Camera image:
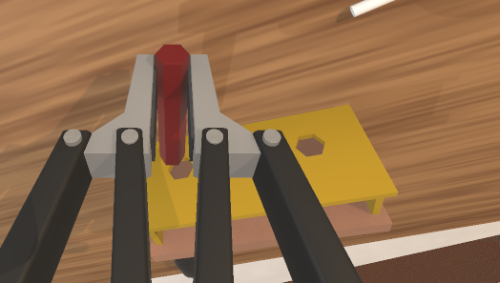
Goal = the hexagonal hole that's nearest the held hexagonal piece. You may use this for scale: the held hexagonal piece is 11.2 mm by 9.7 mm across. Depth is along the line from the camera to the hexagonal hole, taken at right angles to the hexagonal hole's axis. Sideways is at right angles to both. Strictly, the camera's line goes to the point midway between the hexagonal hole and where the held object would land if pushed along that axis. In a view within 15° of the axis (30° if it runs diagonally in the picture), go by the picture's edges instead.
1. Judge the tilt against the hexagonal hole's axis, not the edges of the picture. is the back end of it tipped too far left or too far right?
right

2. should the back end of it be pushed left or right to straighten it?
left

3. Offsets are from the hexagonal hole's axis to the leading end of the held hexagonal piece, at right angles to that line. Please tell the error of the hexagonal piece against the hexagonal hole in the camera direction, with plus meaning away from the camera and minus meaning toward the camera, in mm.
-0.9 mm

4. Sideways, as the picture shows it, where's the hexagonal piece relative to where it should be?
Too far left

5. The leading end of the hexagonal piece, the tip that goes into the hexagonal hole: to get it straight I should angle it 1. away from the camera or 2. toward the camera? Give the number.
2

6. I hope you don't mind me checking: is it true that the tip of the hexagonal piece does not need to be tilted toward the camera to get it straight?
No
